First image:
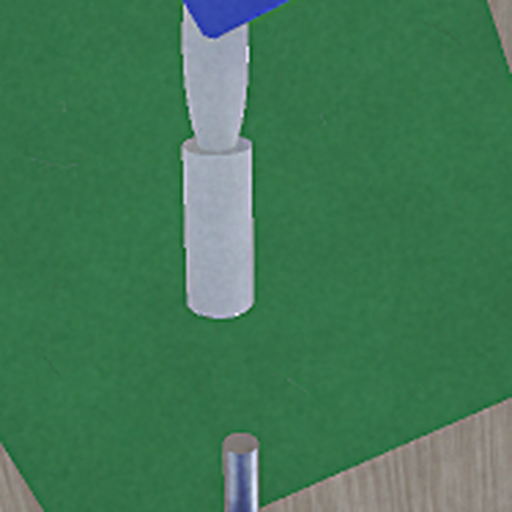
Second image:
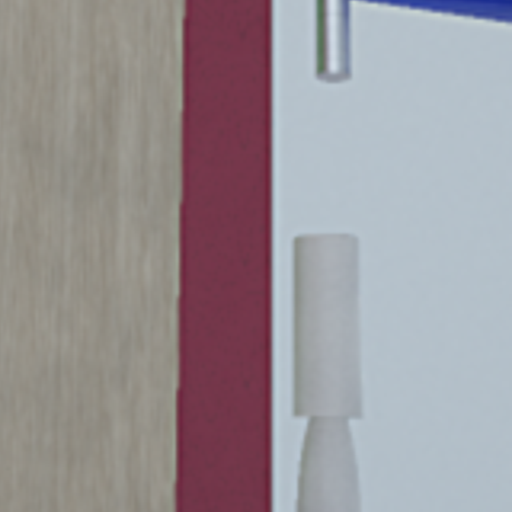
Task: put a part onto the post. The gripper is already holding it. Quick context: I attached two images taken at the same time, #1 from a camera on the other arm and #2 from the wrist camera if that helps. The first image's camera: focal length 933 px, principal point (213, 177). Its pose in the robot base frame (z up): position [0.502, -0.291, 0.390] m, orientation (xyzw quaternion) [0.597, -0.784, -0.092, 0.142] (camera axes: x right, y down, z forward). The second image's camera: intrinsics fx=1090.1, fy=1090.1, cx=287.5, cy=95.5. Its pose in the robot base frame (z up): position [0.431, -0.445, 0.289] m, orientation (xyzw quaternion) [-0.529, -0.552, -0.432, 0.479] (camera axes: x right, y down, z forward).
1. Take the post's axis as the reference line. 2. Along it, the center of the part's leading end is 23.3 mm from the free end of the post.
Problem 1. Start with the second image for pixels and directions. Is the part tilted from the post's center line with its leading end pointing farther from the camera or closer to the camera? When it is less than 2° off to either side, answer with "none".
none
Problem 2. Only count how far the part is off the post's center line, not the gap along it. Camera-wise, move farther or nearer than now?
Nearer
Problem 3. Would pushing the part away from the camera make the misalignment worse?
Yes
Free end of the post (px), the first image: (240, 443)
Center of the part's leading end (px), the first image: (220, 303)
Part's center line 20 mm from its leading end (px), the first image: (217, 174)
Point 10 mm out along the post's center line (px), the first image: (240, 387)
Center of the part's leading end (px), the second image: (326, 238)
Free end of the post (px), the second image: (333, 77)
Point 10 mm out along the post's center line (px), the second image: (334, 143)
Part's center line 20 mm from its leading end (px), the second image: (327, 383)
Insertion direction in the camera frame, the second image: [0.00, -0.95, 0.30]
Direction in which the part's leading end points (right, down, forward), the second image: [0.00, -0.95, 0.30]
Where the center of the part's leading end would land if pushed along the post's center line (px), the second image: (324, 83)
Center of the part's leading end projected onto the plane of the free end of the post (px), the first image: (222, 437)
